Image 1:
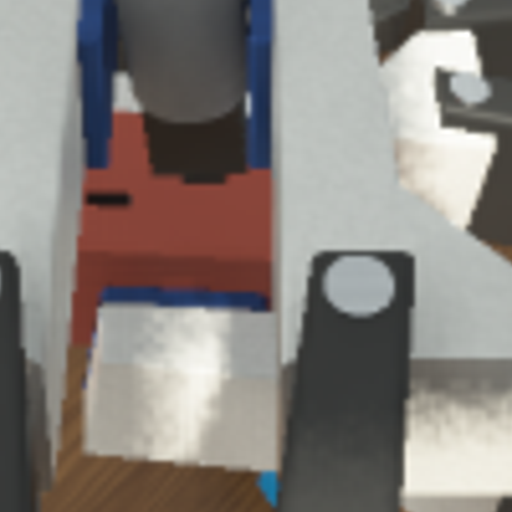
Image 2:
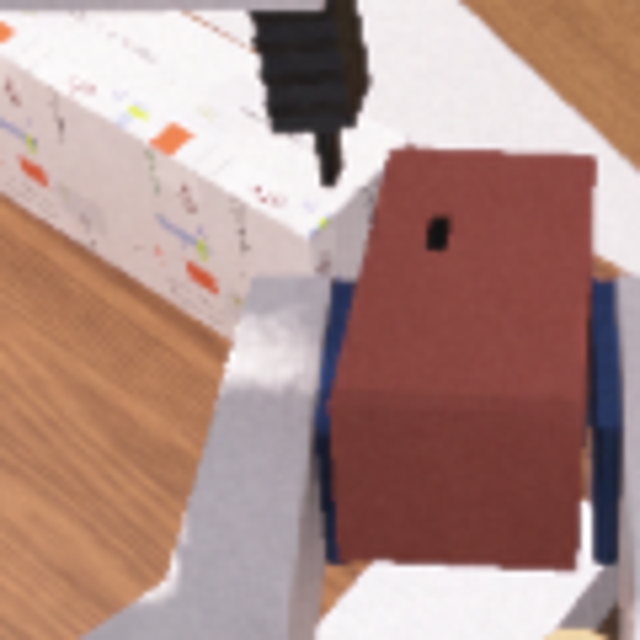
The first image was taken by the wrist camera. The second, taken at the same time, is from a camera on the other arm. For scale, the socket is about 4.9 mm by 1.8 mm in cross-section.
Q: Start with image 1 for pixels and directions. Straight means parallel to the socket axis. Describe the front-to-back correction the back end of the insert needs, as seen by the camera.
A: Leaning away from the camera
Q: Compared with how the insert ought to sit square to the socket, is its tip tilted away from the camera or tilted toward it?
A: Away from the camera
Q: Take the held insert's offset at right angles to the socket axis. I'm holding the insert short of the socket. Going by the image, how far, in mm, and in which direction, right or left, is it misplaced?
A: 9 mm, right
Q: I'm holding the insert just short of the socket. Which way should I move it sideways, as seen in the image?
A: Left.
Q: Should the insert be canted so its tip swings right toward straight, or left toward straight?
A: Left
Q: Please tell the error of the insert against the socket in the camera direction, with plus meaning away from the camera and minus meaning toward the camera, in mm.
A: -6 mm
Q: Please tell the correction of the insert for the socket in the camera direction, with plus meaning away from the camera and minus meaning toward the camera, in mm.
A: +6 mm
